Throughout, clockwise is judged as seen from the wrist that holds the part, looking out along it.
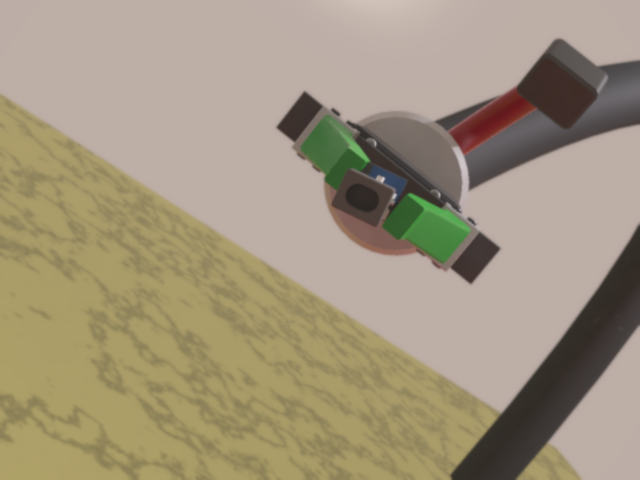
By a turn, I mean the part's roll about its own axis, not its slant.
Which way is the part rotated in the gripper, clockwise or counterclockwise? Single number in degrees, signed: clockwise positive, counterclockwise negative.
13

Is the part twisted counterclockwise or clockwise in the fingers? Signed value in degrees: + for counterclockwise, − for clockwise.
-13
